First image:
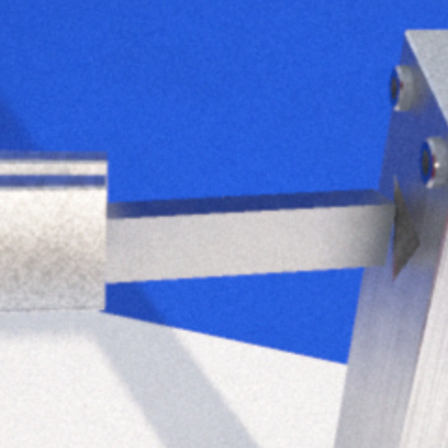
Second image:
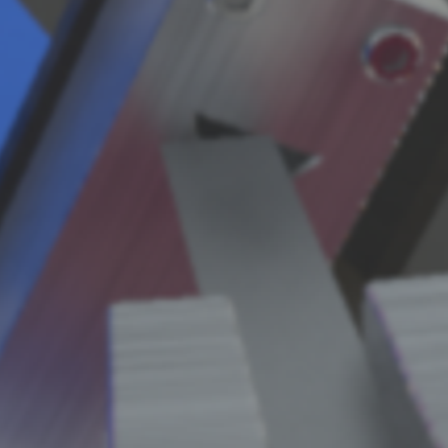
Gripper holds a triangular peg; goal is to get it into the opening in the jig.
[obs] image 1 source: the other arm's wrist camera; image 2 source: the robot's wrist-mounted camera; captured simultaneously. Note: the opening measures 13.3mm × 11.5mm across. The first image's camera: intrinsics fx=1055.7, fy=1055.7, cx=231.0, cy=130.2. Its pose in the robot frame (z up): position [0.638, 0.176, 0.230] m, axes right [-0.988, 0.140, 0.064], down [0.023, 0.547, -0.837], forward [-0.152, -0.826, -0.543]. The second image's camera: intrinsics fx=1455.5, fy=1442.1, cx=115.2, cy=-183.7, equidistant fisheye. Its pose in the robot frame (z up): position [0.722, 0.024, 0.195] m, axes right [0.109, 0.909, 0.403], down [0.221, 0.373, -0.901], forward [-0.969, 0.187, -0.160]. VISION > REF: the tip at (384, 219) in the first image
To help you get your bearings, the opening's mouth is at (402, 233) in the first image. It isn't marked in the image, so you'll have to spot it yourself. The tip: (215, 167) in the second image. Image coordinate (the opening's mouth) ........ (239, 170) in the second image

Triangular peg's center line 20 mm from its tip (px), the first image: (233, 227)
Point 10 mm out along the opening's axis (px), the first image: (325, 233)
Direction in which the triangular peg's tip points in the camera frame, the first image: [0.99, -0.04, 0.13]
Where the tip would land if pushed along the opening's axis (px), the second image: (213, 160)
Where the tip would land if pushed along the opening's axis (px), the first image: (397, 219)
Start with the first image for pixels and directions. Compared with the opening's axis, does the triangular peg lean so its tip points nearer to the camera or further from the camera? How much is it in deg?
Further, 1°
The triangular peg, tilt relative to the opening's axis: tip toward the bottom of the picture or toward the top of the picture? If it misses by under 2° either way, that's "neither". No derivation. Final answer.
Up
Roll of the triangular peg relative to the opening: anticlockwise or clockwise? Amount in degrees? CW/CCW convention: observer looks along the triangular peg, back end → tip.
Anticlockwise, 26°
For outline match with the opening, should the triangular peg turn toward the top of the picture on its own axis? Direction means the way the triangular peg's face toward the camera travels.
No
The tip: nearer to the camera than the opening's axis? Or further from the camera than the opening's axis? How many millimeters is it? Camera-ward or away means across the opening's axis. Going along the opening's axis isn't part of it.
Further, 2 mm
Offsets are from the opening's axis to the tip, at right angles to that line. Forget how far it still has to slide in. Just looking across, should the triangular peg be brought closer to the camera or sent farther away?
closer
